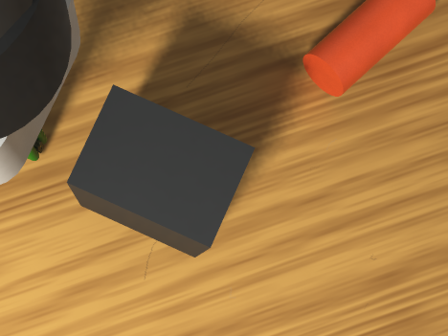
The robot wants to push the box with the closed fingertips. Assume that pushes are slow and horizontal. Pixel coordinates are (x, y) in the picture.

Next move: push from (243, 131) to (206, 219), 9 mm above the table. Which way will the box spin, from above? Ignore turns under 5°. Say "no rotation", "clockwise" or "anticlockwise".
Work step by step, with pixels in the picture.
In the picture, it goes mostly down.
The center of mass is at (158, 179). Projected to the push's height, it's at (156, 189).
The push's line passes right of the center of mass.
Pushing down, right of the center of mass, turns it clockwise.
Answer: clockwise
